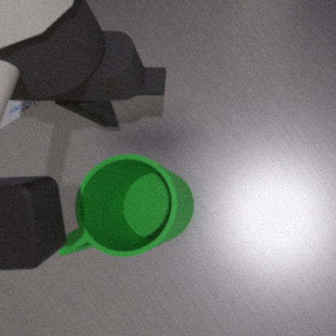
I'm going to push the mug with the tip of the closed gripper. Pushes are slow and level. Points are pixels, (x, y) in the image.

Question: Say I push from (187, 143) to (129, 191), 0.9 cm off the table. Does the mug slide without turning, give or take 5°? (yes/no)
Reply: no

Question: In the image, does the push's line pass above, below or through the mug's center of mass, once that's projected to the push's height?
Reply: Above it

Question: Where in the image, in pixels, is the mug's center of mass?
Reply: (140, 209)
